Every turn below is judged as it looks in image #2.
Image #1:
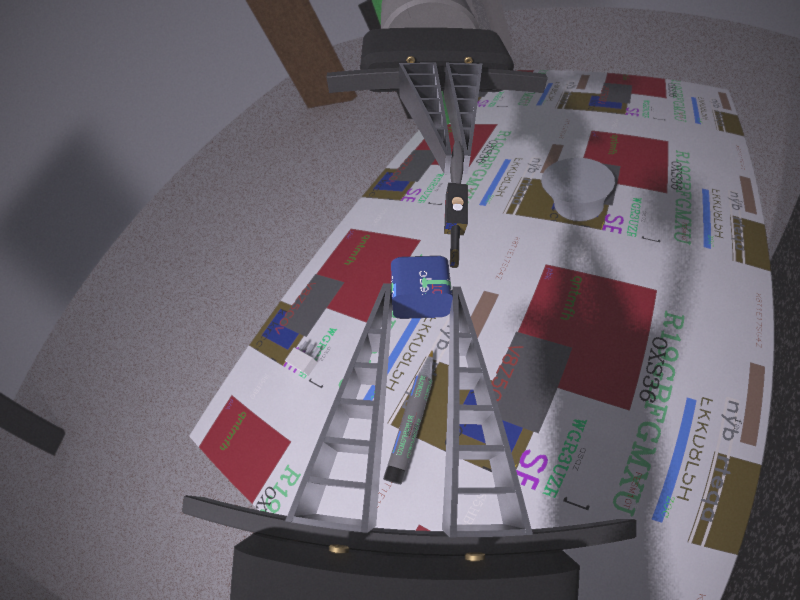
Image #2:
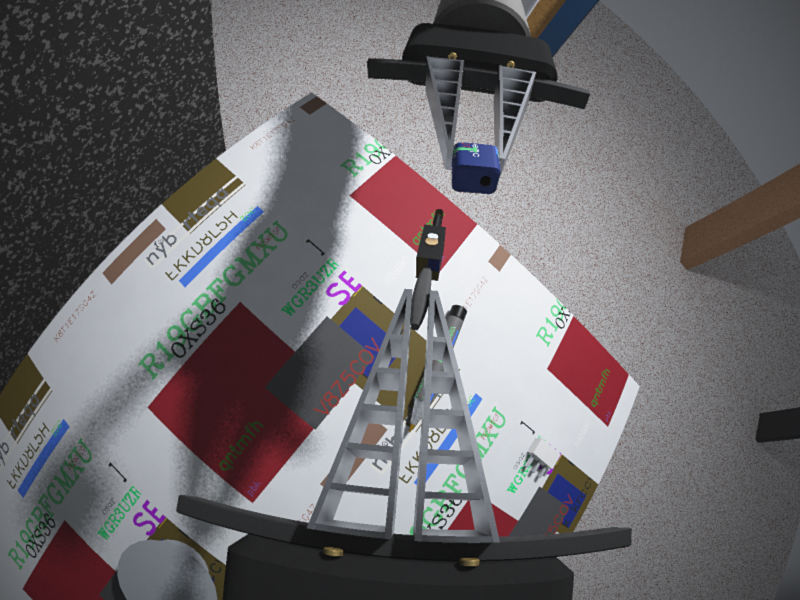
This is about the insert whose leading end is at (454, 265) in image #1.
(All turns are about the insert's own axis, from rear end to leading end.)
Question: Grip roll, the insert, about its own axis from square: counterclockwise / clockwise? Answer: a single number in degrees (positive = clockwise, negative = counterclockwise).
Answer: -1
